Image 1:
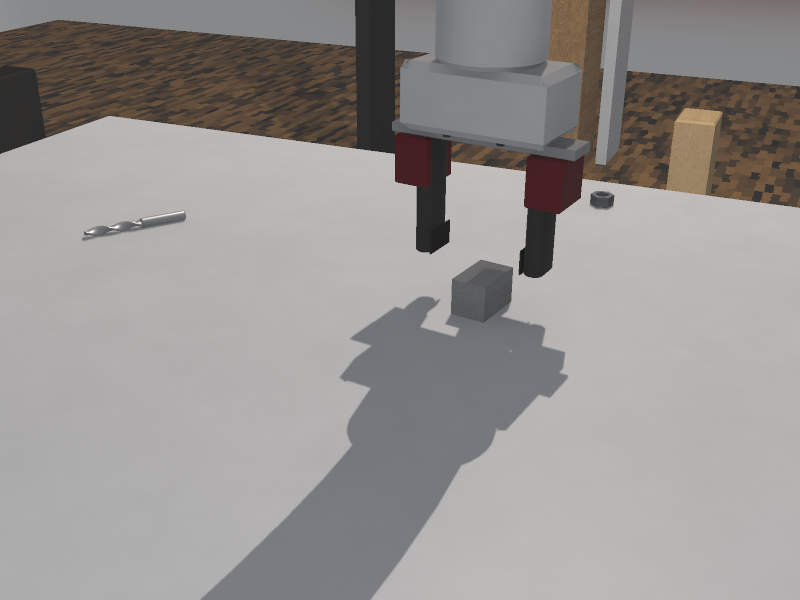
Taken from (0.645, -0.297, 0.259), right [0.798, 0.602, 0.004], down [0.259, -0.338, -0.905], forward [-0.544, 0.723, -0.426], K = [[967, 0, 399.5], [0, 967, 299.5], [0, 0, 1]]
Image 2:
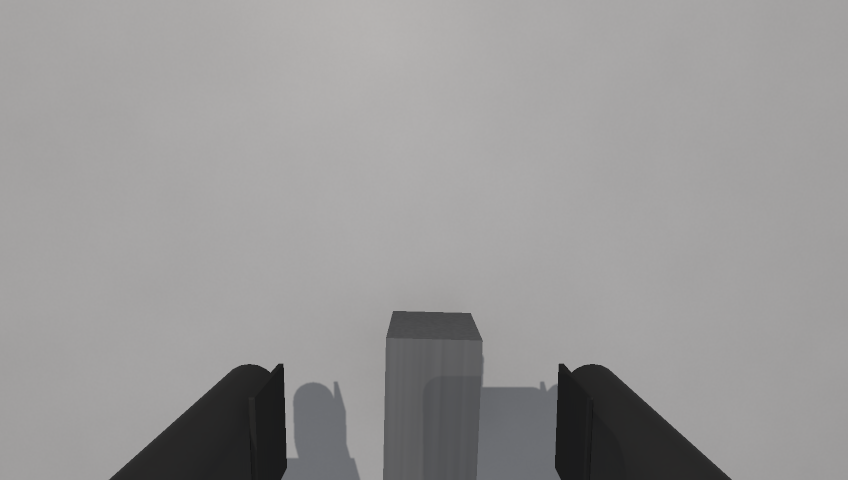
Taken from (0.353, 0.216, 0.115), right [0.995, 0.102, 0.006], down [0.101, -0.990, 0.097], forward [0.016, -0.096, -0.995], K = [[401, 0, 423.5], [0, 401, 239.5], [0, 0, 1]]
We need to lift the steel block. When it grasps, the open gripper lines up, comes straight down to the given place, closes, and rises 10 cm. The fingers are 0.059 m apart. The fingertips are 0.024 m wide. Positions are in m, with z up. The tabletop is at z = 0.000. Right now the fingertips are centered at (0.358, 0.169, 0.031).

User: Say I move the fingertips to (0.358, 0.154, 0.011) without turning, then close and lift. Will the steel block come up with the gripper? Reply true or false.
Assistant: true

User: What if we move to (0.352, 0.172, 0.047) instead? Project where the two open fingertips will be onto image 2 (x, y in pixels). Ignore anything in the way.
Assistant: (224, 445) and (557, 444)

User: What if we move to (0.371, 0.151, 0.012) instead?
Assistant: (356, 446) and (573, 446)

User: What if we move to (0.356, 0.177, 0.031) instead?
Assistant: (280, 380) and (553, 380)
